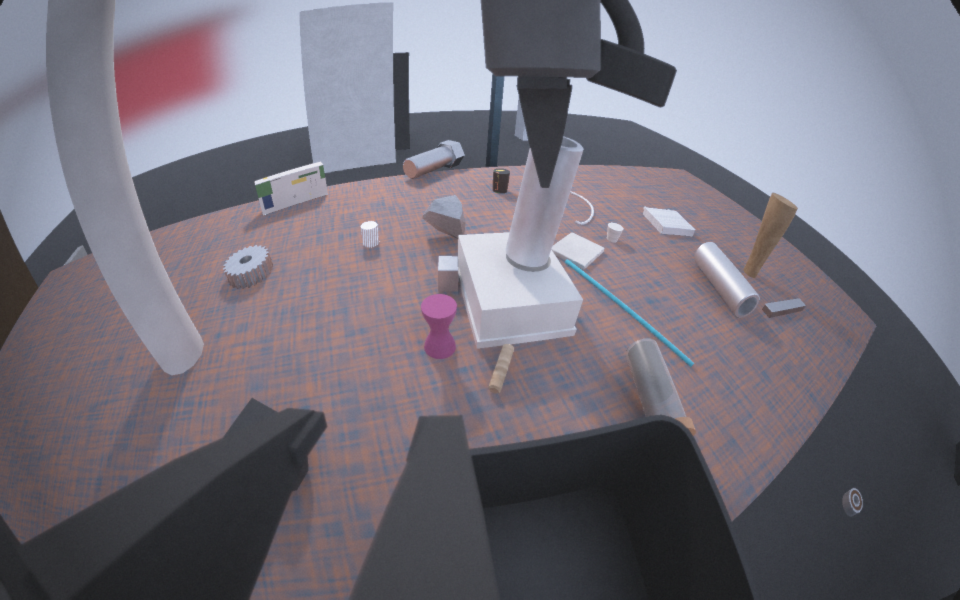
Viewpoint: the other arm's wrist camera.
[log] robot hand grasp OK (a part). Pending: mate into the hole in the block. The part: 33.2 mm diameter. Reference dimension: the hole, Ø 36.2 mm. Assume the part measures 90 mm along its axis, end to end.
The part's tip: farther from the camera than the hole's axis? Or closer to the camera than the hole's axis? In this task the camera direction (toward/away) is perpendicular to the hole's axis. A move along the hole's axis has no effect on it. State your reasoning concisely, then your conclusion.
Leading end at (526, 253), hole at (528, 258)
Gap along the axis ≈ 8.3 mm
Pushed straight in, it lands at (525, 262)
Its miss has a component of 4.8 px closer to the camera
Scale that way ≈ 0.71 px/mm
Offset = 4.8 / 0.71 = 6.8 mm
So: closer

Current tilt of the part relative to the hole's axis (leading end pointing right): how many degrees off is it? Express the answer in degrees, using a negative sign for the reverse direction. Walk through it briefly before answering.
Leading end at (526, 253)
50 mm back along its center line: (543, 195)
If it were straight, that would be at (536, 193)
The difference has a component of 7.3 px right
At about 1.47 px/mm, that's 7.3 / 1.47 = 5.0 mm
Its top leans asin(5.0 / 50) = 6° that way, so its leading end points left
So: -6
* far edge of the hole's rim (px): (530, 246)
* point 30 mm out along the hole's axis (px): (534, 224)
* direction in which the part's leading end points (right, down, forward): [-0.15, 0.72, 0.68]
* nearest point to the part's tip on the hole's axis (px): (530, 249)
